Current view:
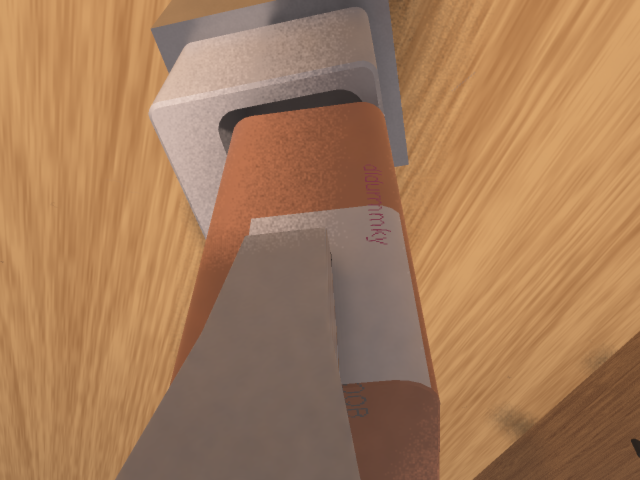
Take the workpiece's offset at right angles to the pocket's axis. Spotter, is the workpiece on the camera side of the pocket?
Yes
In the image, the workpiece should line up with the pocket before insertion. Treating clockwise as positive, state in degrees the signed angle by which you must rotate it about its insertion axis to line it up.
-4°
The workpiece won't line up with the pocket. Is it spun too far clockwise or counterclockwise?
It's spun 4° too far clockwise.
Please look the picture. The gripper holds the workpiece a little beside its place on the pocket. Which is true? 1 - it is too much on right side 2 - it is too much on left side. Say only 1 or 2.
1
